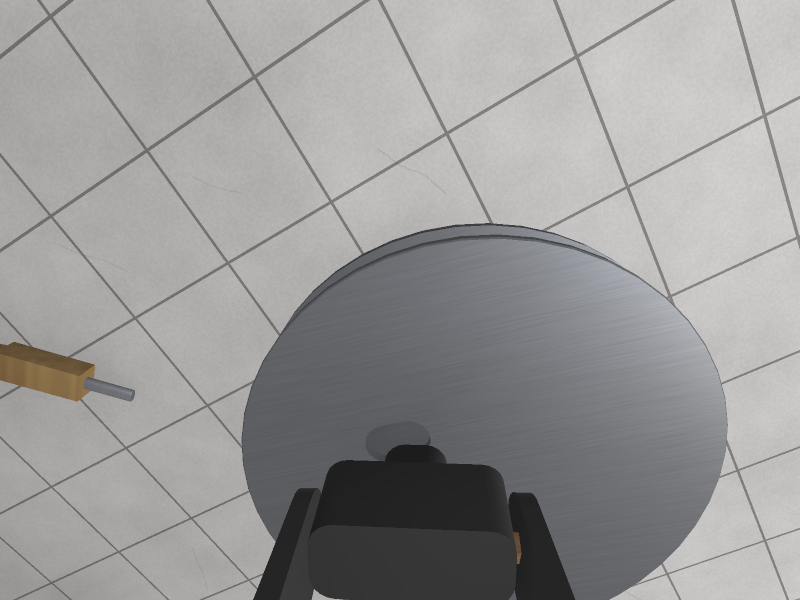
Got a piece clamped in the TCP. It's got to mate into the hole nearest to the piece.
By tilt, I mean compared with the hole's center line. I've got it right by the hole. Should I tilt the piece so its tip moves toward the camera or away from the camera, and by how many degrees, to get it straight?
Tip toward the camera, 8.7°
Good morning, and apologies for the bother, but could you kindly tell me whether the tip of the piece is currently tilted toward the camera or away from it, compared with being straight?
Away
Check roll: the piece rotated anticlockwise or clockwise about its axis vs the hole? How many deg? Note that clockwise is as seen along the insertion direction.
clockwise, 14.0°
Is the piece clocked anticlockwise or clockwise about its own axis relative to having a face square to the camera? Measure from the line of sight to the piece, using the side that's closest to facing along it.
anticlockwise
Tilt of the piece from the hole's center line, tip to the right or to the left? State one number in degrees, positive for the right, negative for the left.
2.1
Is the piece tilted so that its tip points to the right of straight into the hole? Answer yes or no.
yes
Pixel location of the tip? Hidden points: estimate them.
[415, 462]
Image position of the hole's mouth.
[397, 442]
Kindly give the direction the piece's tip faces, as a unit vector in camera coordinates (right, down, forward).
[0.06, -0.21, 0.98]
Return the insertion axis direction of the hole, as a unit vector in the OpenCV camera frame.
[0.03, -0.35, 0.94]
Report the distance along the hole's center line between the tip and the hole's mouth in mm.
9 mm
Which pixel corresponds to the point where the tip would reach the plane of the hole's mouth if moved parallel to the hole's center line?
[415, 441]
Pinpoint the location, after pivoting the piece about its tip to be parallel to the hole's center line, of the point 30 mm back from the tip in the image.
[416, 556]
